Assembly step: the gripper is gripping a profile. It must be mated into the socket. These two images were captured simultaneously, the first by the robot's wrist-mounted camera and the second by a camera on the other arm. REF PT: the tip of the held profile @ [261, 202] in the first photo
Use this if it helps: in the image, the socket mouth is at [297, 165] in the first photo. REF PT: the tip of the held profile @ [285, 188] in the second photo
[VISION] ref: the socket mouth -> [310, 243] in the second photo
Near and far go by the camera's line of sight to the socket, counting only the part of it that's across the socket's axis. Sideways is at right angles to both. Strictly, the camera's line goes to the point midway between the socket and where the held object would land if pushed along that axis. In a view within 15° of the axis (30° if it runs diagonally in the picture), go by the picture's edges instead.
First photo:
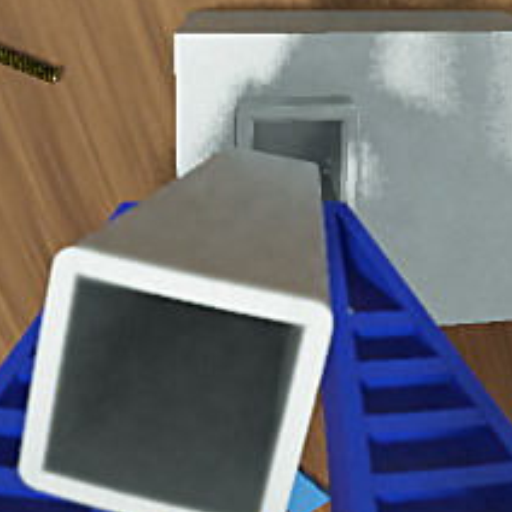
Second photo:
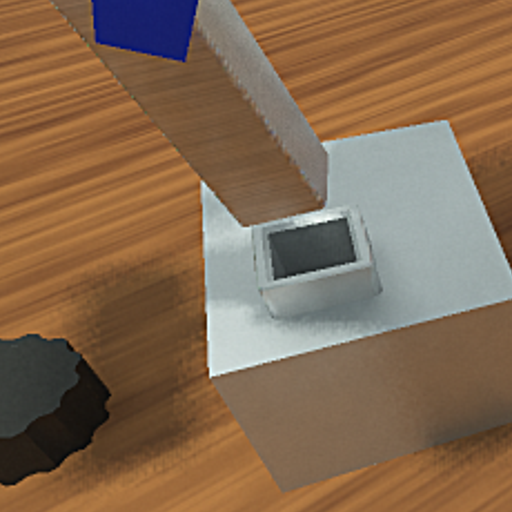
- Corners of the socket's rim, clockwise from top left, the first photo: [253, 122], [343, 122], [340, 207], [252, 208]
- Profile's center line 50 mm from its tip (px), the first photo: [228, 275]
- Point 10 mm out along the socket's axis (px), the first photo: [301, 183]
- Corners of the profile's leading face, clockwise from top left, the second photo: [247, 170], [328, 151], [326, 208], [240, 228]
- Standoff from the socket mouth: 18.1 mm
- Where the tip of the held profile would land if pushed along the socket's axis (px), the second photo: [316, 264]
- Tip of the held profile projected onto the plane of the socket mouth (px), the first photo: [258, 168]

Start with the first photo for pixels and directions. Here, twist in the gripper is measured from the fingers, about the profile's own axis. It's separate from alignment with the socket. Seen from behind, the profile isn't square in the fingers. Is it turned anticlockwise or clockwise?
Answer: clockwise

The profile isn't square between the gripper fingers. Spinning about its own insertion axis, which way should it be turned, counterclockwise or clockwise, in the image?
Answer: counterclockwise

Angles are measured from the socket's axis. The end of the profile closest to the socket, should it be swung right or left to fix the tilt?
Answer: It should be swung left.

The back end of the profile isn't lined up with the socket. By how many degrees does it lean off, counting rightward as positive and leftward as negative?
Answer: -3°

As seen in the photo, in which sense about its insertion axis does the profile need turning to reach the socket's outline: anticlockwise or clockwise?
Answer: anticlockwise

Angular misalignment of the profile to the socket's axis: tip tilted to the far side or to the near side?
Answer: Far side

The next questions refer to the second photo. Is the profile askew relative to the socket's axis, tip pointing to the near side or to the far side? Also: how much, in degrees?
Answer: Far side, 4 degrees
